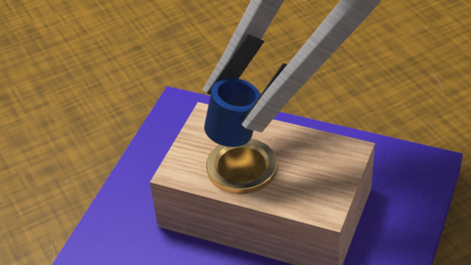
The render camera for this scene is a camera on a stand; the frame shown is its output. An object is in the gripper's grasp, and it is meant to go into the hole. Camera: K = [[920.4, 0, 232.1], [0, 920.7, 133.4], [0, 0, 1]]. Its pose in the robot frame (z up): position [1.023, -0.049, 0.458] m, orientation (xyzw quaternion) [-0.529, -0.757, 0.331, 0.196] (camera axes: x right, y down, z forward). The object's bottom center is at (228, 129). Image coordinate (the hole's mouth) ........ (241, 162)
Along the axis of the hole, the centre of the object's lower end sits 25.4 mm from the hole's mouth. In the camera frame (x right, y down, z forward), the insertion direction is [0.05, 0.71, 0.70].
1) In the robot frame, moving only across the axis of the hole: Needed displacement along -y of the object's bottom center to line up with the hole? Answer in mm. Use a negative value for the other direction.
-6.7
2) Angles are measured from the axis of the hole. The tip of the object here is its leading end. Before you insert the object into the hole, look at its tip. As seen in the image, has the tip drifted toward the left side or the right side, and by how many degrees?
The left side, 12.9 degrees
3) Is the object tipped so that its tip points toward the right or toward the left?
Its tip points toward the left.
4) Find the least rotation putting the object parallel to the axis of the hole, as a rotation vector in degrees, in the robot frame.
[11, 7, 0]
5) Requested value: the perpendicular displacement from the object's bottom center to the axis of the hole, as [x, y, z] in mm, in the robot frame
[-0.6, 6.7, 0.0]
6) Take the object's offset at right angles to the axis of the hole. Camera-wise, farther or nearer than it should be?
Farther
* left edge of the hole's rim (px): (217, 164)
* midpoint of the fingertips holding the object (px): (232, 110)
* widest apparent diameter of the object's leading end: 49 px
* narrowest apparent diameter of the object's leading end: 32 px
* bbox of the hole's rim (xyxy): [217, 145, 265, 180]
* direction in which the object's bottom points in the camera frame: [-0.17, 0.73, 0.67]
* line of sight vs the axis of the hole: 43.4°
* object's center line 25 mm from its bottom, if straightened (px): (225, 97)
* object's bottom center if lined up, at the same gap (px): (239, 131)
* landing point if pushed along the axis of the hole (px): (230, 160)
